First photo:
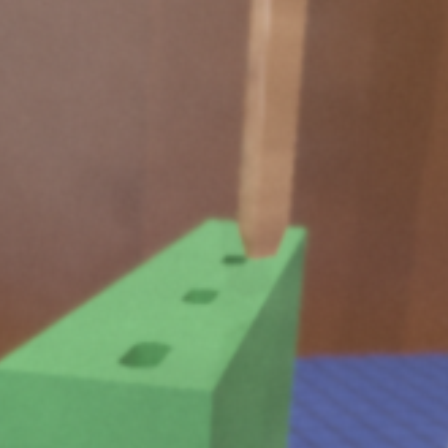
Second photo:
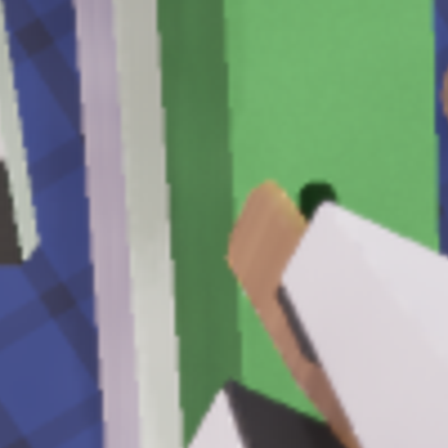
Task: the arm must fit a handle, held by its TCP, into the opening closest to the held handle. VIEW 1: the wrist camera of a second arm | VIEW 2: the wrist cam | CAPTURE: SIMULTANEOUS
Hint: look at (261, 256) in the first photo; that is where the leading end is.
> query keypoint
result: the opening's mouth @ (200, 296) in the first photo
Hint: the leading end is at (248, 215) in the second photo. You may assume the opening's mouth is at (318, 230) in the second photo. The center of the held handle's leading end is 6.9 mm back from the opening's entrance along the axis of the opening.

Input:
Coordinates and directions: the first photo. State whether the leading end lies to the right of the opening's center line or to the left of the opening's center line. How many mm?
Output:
8 mm right
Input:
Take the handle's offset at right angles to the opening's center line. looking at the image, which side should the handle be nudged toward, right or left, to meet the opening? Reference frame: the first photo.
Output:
left
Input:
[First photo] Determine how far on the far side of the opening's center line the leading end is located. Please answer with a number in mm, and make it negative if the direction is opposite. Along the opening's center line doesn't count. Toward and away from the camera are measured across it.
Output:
-5
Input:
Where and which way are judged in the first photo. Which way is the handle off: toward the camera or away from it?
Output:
Toward the camera, 5 mm.
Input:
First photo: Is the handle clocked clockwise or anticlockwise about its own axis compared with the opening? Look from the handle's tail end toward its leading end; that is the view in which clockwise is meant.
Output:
clockwise
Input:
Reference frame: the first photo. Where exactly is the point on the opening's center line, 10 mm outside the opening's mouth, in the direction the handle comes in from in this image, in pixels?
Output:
(204, 222)
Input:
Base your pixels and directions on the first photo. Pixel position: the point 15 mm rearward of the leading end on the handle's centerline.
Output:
(269, 135)
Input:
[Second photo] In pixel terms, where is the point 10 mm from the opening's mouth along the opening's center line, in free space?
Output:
(338, 256)
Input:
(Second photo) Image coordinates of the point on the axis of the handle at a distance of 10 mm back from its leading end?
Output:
(266, 242)
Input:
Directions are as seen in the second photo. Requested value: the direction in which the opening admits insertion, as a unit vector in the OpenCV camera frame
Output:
[-0.04, -0.27, 0.96]
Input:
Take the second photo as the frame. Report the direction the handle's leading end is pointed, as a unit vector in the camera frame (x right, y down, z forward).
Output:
[-0.04, -0.27, 0.96]
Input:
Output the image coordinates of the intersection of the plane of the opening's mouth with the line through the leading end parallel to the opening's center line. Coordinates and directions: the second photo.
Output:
(237, 198)
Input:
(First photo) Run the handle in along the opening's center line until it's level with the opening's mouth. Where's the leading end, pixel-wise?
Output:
(257, 308)
